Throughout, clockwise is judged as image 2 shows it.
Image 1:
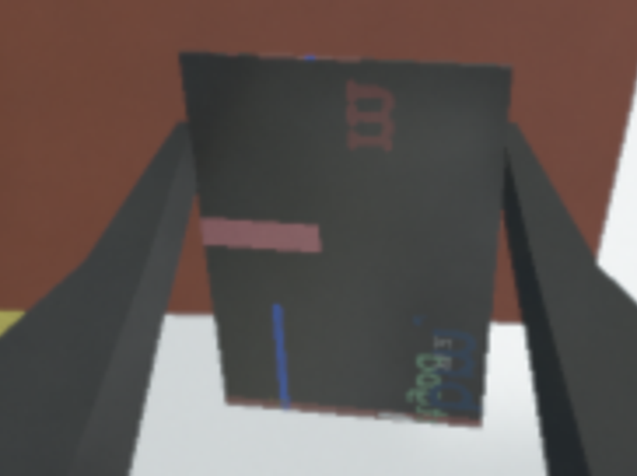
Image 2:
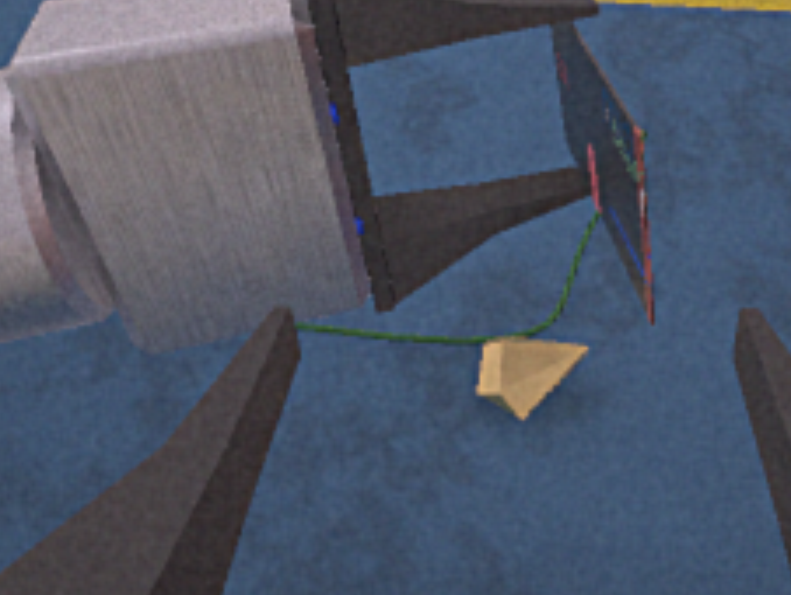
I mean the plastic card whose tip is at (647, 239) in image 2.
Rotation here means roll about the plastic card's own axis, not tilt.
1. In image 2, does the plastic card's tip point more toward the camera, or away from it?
Toward
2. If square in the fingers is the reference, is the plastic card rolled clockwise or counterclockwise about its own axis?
Counterclockwise
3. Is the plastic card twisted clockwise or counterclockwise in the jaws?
Counterclockwise
